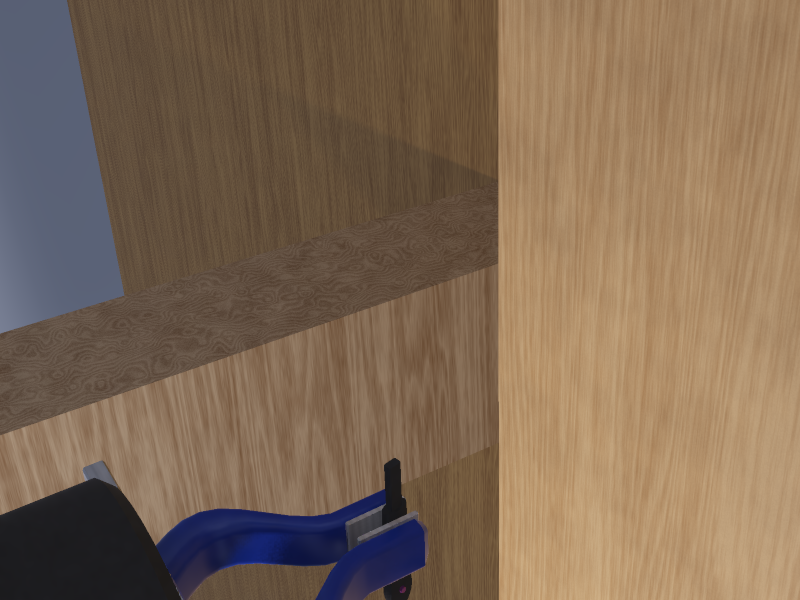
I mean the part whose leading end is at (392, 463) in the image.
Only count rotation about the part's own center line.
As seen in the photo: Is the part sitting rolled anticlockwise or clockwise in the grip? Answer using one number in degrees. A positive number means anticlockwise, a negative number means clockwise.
11.7
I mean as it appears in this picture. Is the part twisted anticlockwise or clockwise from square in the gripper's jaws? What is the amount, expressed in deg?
Anticlockwise, 11.7 degrees
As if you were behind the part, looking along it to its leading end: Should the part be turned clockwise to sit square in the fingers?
No
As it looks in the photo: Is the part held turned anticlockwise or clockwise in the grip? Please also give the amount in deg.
Anticlockwise, 11.7 degrees
